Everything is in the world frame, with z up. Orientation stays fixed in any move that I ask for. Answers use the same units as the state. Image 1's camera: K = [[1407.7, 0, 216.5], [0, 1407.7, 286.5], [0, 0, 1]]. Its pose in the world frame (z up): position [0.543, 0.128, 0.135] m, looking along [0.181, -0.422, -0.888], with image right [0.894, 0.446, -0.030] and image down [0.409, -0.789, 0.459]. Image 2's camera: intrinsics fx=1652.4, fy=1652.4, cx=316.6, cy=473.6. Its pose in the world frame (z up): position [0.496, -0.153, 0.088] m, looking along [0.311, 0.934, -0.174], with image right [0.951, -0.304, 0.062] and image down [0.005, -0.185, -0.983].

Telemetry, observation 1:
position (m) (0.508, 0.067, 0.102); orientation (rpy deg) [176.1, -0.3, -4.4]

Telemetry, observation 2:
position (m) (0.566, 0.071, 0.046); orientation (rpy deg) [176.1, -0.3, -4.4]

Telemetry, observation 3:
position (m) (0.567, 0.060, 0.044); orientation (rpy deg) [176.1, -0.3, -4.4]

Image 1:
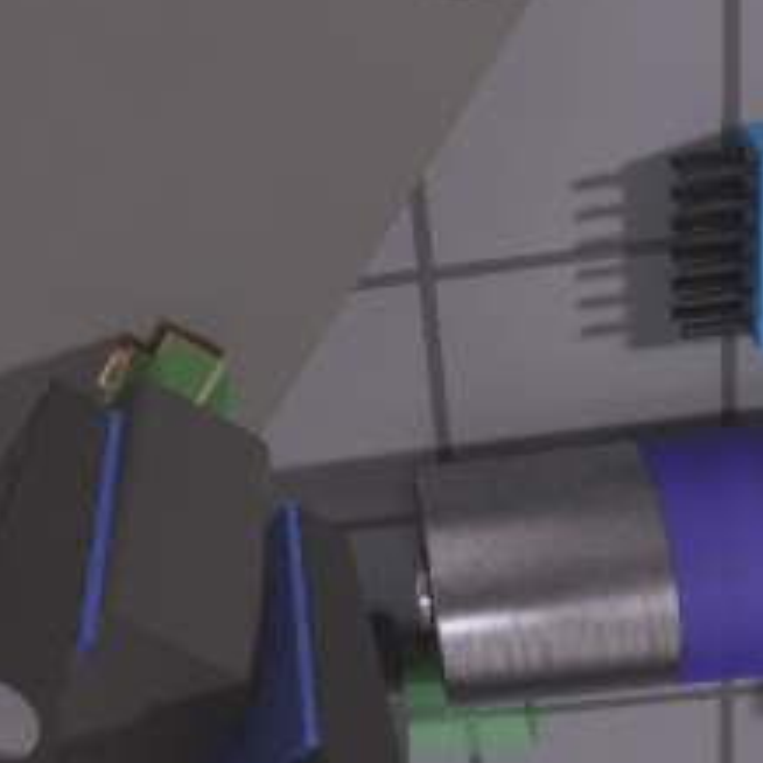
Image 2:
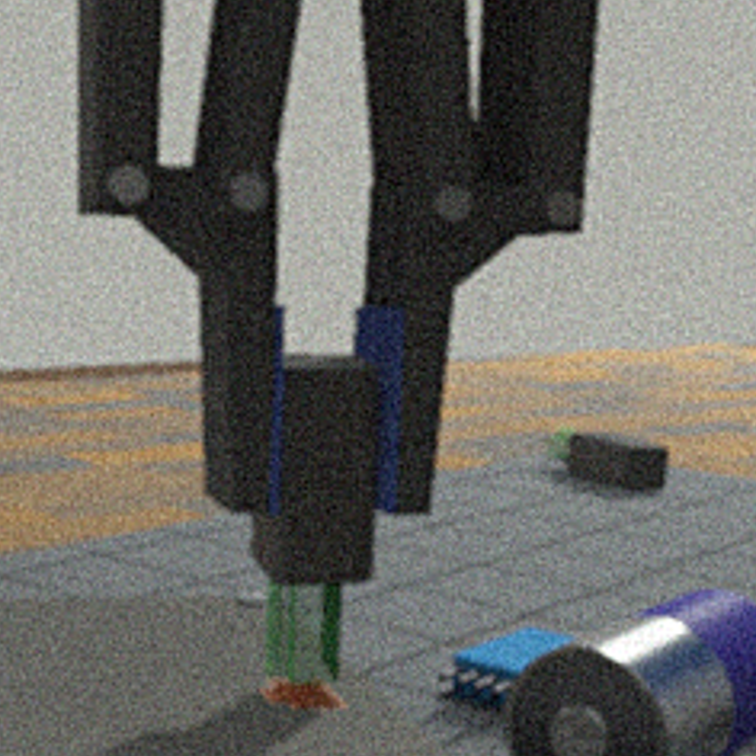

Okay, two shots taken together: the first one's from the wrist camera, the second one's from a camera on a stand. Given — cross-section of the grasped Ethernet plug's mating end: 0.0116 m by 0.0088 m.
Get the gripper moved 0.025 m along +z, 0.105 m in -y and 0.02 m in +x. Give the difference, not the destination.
(0.020, -0.105, 0.025)
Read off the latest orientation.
[176.1, -0.3, -4.4]
